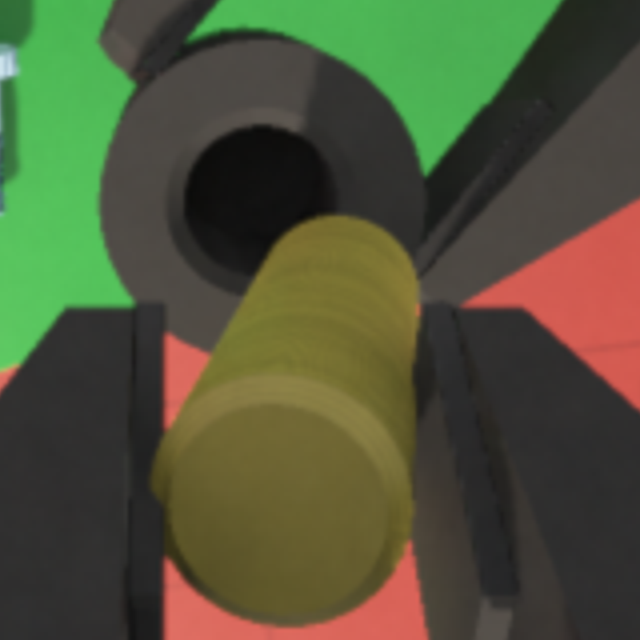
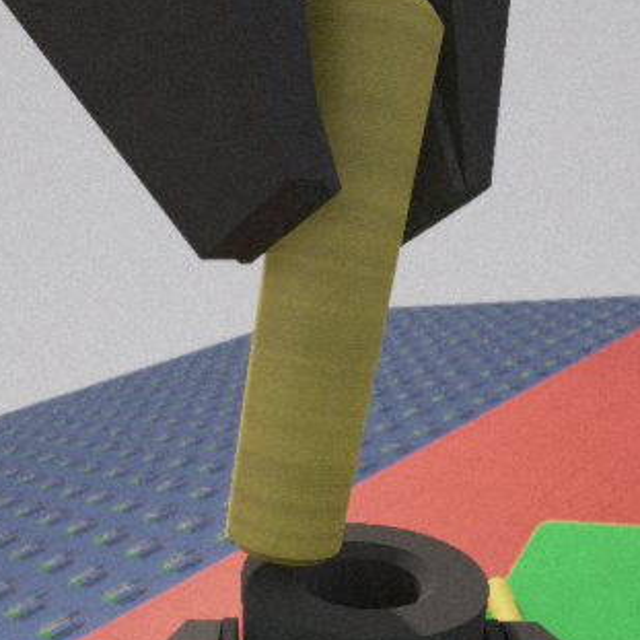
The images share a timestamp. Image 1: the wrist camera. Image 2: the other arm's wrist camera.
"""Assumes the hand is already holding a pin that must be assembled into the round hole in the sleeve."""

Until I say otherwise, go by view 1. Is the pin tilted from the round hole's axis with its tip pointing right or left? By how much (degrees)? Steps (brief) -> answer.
Tip at [339, 290]
50 mm back along its center line: [285, 479]
If it were straight, that would be at [446, 491]
The difference has a component of 159.0 px left
At about 18.58 px/mm, that's 159.0 / 18.58 = 8.6 mm
Its tail end leans asin(8.6 / 50) = 10° that way, so its tip points right
Answer: right, 10°
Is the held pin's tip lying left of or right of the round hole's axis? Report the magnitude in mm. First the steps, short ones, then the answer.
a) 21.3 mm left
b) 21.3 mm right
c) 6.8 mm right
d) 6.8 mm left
Tip at [339, 290], round hole at [261, 203]
Gap along the axis ≈ 2.4 mm
Pushed straight in, it lands at [336, 285]
Its miss has a component of 75.9 px right
Scale that way ≈ 11.2 px/mm
Offset = 75.9 / 11.2 = 6.8 mm
Answer: c
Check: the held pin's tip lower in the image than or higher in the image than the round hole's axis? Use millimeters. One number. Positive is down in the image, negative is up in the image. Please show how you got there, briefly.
Tip at [339, 290], round hole at [261, 203]
Gap along the axis ≈ 2.4 mm
Pushed straight in, it lands at [336, 285]
Its miss has a component of 80.8 px down in the image
Scale that way ≈ 11.0 px/mm
Offset = 80.8 / 11.0 = 7.3 mm
Answer: 7.3
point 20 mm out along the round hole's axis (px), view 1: [277, 245]
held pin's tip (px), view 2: [281, 547]
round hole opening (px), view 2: [364, 572]
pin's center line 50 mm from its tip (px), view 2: [364, 62]
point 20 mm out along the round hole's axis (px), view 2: [377, 406]
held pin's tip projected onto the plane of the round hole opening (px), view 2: [281, 565]
